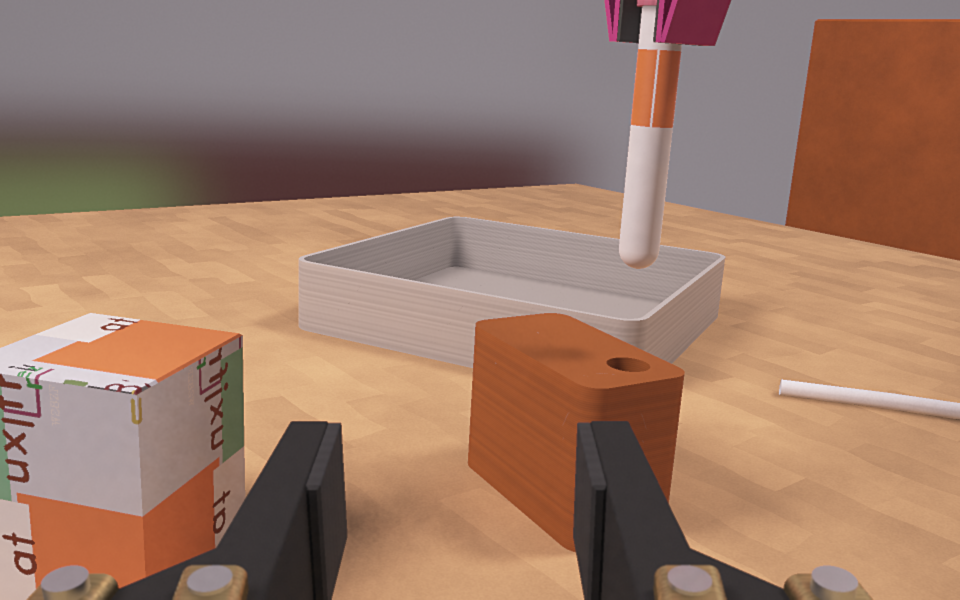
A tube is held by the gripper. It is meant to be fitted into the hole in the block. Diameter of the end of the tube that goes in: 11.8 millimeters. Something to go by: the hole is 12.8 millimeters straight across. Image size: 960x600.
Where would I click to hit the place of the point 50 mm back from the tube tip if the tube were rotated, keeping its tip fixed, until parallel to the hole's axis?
[655, 95]
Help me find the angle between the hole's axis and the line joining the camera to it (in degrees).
72°
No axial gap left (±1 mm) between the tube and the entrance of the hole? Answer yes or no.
no
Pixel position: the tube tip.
[637, 268]
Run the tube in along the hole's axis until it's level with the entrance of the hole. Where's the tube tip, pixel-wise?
[628, 353]
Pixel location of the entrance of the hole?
[628, 364]
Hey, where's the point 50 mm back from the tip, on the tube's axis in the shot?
[655, 95]
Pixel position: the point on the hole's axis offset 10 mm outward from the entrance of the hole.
[631, 331]
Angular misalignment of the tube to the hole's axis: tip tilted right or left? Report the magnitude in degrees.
0°
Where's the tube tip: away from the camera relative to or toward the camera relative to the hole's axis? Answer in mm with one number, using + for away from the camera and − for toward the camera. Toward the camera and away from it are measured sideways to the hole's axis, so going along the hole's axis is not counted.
11.0
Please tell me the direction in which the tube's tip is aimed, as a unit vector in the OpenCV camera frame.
[-0.05, 0.96, 0.26]
